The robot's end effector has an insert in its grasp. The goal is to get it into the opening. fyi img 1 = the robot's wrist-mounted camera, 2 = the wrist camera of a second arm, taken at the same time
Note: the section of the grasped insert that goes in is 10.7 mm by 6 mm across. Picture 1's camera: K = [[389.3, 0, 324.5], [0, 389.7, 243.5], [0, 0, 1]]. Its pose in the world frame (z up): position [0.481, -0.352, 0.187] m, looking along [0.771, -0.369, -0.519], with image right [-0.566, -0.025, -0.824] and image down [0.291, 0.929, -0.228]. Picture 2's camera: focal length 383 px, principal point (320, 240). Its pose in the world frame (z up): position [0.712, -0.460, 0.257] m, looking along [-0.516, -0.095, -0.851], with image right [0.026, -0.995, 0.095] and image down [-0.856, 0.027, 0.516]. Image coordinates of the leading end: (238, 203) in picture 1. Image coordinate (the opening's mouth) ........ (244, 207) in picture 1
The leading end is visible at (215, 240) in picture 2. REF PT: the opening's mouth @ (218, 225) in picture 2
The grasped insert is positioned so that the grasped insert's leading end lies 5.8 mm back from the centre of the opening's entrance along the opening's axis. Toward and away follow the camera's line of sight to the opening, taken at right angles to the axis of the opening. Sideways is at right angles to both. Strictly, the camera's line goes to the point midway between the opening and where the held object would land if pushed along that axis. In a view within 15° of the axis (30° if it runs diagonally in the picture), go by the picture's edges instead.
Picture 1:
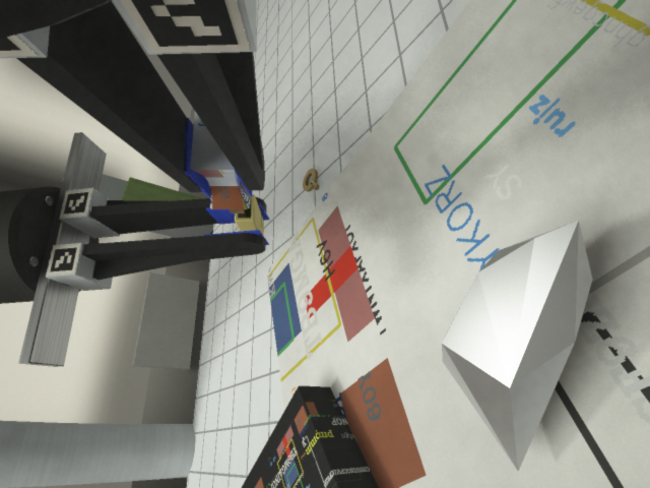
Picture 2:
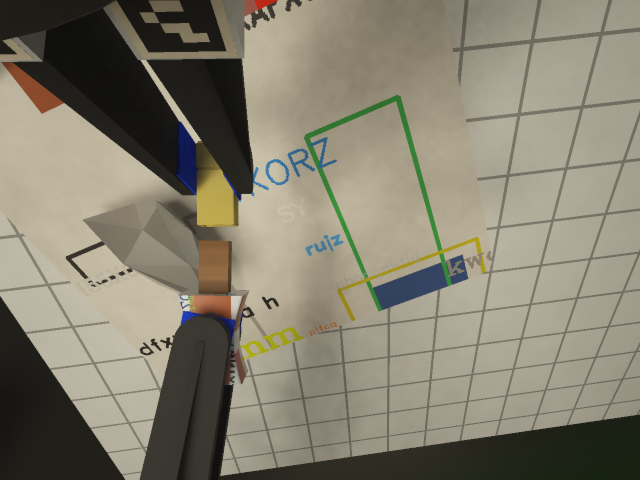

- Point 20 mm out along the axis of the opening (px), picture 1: (235, 186)
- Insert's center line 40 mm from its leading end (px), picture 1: (222, 156)
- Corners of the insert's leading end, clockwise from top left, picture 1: (232, 193), (244, 193), (243, 213), (231, 213)
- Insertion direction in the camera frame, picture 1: [0.00, 0.37, 0.93]
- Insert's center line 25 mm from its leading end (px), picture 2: (214, 307)
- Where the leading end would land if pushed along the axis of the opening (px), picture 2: (215, 225)
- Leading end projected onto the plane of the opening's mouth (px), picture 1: (240, 208)
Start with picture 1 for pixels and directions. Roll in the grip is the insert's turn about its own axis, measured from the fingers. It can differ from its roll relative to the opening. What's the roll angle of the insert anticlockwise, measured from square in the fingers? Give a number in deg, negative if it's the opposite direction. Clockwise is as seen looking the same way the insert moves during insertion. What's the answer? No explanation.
0
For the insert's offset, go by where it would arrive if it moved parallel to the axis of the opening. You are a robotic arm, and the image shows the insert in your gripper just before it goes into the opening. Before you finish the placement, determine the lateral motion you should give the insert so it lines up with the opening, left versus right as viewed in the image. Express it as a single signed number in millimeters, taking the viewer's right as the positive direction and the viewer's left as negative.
+2 mm
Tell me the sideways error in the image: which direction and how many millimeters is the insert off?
Left, 2 mm
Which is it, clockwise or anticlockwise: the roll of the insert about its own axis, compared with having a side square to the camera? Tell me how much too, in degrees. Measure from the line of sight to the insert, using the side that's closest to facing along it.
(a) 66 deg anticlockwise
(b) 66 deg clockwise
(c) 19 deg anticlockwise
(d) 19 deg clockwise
d
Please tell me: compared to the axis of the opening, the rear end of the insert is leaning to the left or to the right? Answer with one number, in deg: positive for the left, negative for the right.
-2
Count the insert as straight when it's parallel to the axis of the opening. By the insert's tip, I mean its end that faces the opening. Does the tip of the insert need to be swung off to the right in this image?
Yes.
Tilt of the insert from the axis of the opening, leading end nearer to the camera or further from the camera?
Further
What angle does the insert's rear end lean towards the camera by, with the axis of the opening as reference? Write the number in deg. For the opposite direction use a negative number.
+4
